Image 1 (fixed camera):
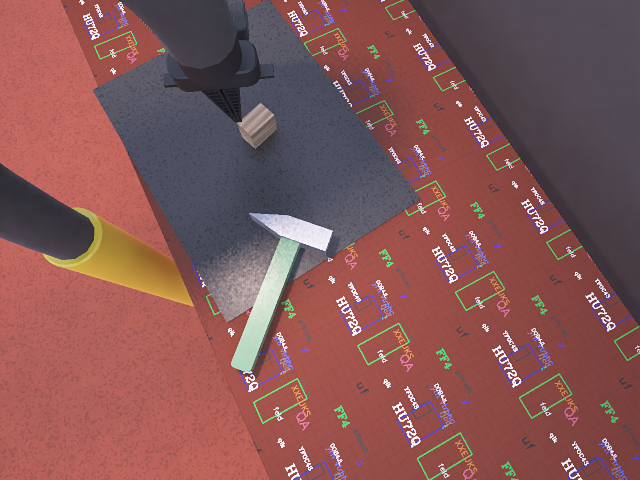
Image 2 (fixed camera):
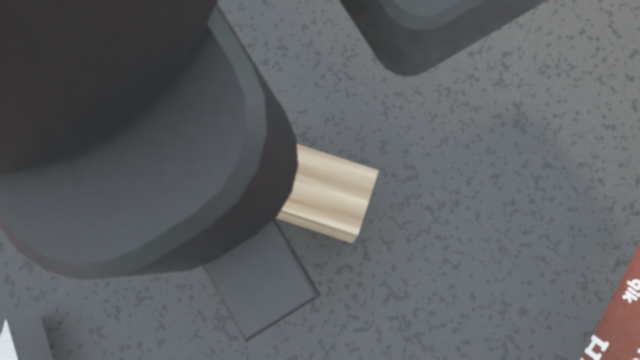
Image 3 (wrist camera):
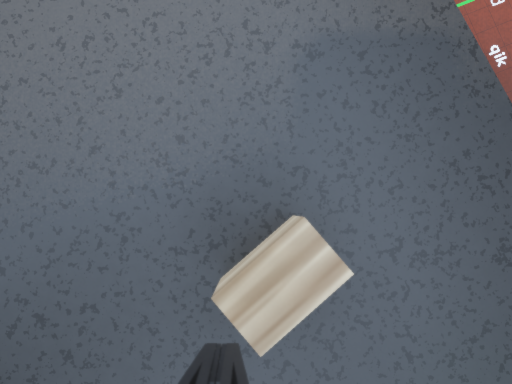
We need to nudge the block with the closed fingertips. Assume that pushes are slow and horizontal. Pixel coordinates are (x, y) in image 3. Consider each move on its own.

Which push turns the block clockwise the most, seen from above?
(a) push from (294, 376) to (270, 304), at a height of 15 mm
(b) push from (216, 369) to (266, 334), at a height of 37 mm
(a)

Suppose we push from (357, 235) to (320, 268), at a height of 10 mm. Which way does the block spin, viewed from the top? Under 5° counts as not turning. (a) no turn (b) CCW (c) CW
c

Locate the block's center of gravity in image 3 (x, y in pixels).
(279, 276)

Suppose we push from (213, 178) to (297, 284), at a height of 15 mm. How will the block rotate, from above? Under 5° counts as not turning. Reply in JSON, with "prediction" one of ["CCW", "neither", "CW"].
{"prediction": "CW"}

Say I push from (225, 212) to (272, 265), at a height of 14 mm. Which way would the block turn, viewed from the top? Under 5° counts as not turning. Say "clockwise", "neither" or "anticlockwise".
neither

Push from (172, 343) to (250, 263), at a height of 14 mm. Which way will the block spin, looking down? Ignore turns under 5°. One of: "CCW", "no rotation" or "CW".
CW
